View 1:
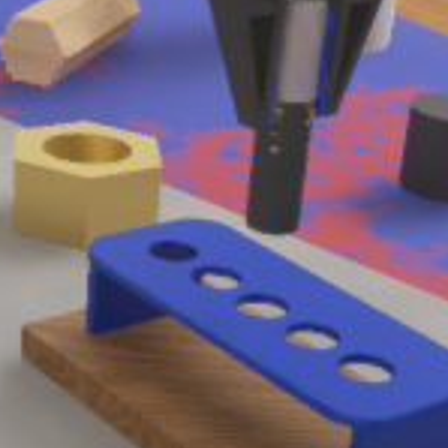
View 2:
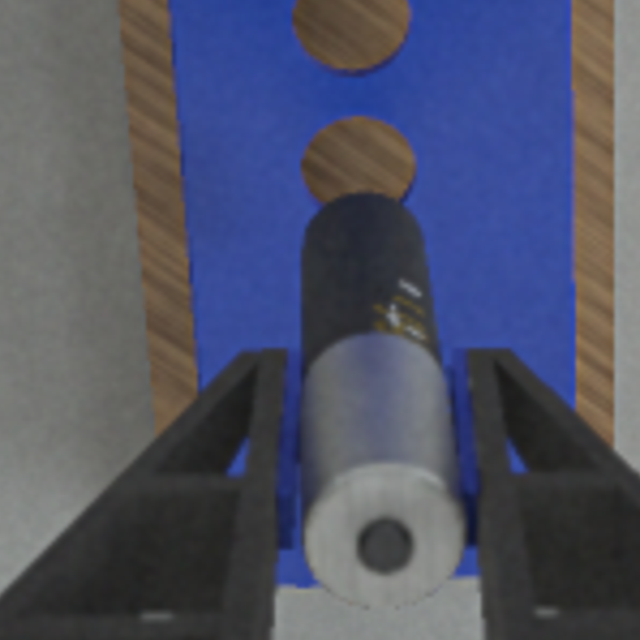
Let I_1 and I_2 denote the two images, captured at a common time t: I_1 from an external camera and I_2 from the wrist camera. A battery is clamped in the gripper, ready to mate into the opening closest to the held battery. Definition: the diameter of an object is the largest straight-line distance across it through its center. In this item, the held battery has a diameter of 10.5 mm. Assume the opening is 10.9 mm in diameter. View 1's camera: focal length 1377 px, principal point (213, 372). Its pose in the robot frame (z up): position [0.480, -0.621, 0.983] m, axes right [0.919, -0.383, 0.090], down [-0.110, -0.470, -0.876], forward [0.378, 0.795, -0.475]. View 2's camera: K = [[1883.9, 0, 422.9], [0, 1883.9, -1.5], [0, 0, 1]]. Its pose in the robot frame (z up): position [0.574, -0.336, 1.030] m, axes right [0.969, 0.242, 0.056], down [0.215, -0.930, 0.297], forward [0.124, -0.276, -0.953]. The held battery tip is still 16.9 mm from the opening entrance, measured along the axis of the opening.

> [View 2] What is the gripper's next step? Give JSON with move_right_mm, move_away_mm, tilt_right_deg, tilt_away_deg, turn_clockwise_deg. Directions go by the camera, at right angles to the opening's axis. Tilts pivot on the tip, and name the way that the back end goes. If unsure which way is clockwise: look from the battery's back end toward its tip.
{"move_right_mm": 0.0, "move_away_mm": 0.0, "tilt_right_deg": 0, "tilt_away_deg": 0, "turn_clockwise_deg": 0}
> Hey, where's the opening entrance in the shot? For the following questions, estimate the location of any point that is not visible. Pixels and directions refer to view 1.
(262, 305)
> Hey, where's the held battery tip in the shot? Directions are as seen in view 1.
(271, 226)
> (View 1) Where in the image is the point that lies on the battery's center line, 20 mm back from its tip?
(283, 125)
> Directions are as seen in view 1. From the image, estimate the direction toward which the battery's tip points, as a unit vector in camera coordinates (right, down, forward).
[-0.09, 0.88, 0.47]
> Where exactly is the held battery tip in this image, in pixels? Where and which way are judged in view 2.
(363, 246)
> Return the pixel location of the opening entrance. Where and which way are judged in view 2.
(358, 171)
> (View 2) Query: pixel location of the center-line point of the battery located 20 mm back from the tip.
(371, 358)
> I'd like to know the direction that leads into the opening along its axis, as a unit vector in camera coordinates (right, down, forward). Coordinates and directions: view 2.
[-0.06, -0.30, 0.95]
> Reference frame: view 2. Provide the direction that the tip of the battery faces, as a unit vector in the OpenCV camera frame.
[-0.06, -0.29, 0.95]
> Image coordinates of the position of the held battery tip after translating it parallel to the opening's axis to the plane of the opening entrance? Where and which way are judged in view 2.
(358, 170)
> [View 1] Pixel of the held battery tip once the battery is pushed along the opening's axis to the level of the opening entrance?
(262, 305)
